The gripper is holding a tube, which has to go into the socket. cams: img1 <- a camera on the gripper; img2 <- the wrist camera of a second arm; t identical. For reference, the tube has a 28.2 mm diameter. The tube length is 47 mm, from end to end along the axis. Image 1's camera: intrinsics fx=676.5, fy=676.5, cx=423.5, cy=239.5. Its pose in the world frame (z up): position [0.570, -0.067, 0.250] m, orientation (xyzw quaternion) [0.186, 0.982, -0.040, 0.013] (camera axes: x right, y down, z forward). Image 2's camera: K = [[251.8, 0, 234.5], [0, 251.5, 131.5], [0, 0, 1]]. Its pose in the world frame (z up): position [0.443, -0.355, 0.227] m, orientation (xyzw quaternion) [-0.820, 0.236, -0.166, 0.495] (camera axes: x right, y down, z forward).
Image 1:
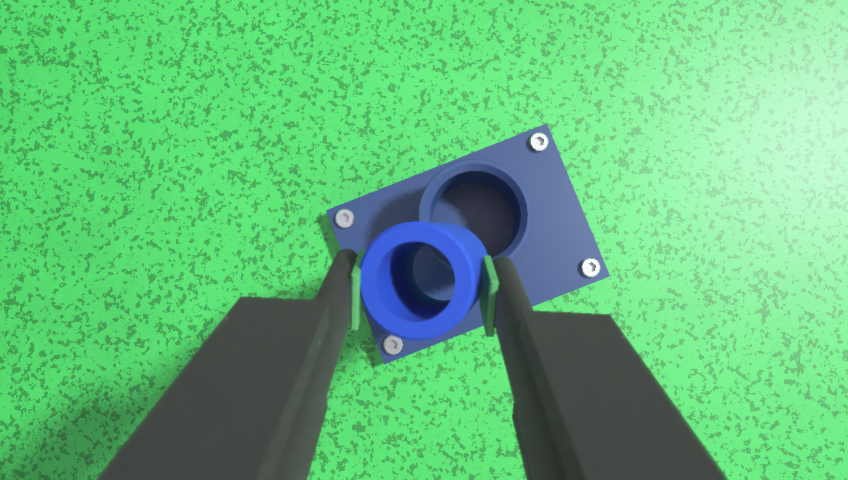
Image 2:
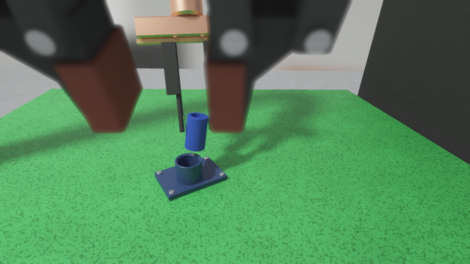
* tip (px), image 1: (443, 269)
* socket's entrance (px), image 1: (475, 215)
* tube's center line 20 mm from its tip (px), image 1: (433, 273)
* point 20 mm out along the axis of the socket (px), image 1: (477, 207)
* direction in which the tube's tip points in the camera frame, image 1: [0.17, -0.02, 0.98]
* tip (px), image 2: (194, 147)
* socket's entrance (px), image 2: (188, 159)
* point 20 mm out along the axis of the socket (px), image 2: (187, 147)
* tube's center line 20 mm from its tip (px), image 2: (196, 133)
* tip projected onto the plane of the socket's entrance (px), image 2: (195, 152)
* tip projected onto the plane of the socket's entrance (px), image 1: (443, 269)
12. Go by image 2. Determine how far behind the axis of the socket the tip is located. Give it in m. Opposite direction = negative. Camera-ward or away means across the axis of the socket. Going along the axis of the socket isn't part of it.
0.018
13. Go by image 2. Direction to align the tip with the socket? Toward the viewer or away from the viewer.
toward
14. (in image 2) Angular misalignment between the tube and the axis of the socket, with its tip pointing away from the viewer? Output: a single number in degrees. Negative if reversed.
-6
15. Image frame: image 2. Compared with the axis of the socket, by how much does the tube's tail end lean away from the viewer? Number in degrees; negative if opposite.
6
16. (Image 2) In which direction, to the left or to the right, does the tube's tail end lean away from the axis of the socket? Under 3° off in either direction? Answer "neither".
right
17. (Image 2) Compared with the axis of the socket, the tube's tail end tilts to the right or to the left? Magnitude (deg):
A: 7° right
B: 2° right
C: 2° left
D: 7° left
A
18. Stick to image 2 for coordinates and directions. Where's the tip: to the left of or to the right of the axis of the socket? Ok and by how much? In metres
0.009 m right
